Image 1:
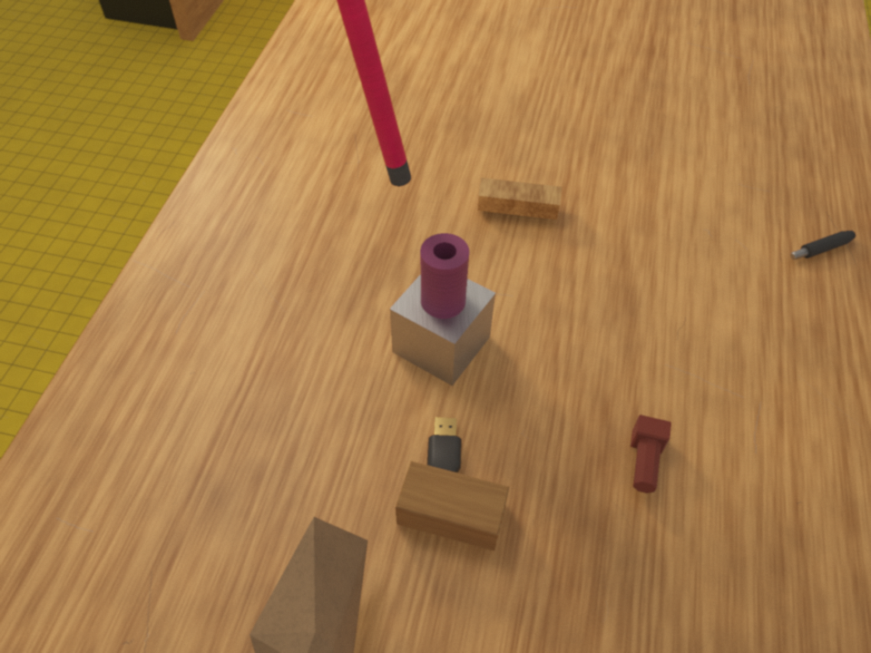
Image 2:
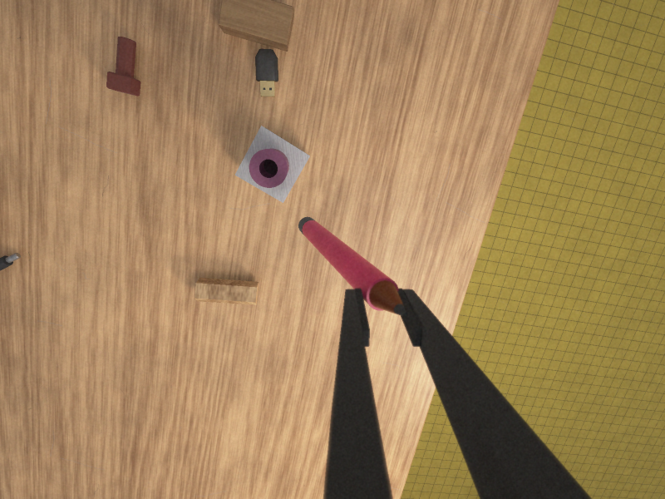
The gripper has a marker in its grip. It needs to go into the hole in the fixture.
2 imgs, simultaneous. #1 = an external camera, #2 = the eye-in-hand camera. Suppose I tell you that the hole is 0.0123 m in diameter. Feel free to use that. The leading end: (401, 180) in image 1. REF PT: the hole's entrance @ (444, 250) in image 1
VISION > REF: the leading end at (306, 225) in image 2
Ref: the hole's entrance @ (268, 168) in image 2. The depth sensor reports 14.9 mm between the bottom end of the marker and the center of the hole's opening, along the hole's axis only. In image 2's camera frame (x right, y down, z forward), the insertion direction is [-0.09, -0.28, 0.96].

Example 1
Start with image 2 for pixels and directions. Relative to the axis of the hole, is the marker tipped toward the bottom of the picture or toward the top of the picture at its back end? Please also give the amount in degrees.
1° up
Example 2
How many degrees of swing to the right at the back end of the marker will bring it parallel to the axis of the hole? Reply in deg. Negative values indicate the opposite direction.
-10
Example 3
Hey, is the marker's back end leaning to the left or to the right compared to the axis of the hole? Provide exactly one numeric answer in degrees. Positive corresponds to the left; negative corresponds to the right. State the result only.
-10
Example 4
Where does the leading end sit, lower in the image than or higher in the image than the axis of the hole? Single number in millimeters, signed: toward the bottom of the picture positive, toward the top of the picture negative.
36
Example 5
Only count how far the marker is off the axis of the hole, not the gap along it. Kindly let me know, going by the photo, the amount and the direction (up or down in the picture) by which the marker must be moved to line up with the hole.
Up, 36 mm
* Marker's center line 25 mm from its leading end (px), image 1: (390, 143)
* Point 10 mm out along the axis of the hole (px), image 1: (445, 237)
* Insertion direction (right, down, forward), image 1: [-0.01, 0.60, 0.80]
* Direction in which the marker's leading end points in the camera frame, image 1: [0.17, 0.58, 0.80]
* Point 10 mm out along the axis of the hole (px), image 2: (267, 169)
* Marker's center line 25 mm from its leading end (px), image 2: (315, 233)
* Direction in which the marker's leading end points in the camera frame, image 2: [-0.27, -0.25, 0.93]
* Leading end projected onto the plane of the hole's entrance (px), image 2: (306, 220)
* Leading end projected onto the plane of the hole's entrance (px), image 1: (401, 200)
